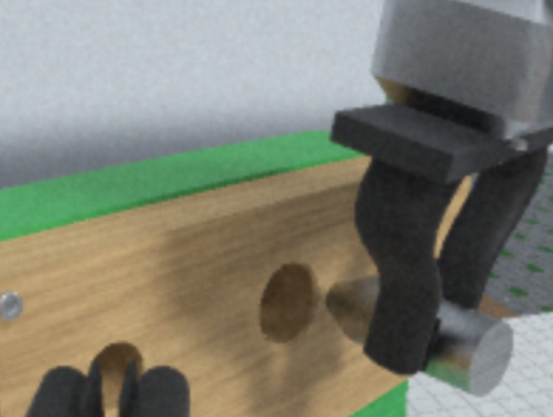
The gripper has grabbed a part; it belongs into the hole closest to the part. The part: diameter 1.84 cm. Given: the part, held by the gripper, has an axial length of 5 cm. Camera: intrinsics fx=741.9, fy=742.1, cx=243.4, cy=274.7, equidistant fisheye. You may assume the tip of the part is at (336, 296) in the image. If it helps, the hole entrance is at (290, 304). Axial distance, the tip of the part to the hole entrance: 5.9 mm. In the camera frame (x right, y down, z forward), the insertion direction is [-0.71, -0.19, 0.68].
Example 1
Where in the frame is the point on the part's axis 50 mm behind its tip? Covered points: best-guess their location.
(490, 359)
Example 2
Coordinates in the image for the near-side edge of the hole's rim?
(263, 297)
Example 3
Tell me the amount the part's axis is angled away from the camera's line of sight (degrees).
50°
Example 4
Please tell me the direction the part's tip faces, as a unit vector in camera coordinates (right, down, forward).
[-0.63, -0.27, 0.73]
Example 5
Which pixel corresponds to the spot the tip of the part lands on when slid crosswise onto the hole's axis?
(307, 309)
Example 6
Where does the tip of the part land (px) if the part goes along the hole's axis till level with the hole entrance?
(320, 292)
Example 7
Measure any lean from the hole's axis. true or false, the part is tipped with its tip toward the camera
false
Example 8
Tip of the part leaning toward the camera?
No
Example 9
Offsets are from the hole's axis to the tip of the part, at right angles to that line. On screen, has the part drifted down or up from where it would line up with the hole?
Up
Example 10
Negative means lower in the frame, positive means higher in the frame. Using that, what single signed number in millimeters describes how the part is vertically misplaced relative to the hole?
+5 mm
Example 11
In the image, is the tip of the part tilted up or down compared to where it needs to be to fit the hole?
up
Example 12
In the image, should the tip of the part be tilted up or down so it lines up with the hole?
down
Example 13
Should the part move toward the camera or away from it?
toward
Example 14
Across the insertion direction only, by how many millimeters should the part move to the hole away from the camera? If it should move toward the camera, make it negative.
-11 mm
